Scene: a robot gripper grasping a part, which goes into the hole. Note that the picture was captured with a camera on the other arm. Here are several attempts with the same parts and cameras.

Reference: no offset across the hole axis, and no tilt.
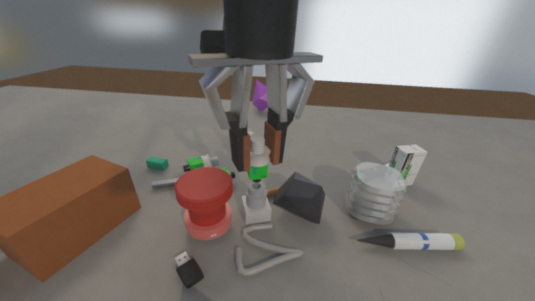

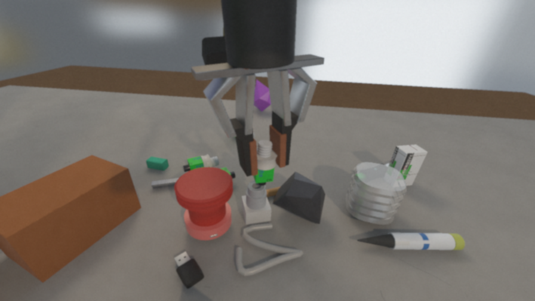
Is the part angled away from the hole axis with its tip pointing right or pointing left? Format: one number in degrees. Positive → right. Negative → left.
-2

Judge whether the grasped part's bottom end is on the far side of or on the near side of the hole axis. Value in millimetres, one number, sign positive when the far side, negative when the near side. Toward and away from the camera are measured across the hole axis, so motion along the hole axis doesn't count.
1.4

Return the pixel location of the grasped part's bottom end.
[261, 183]

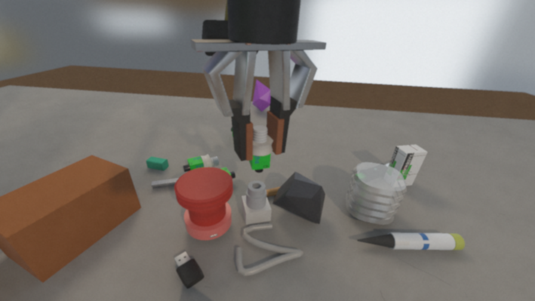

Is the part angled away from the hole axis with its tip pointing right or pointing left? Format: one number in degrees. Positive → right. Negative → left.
0

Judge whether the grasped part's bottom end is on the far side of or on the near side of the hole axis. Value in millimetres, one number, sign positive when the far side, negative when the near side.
4.9

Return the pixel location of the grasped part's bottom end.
[258, 170]

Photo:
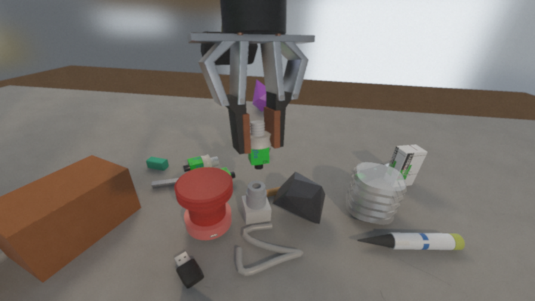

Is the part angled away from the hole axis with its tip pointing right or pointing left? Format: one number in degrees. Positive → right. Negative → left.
3

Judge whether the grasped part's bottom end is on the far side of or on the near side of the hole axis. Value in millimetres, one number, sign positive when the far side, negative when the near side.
3.4

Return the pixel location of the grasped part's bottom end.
[258, 167]
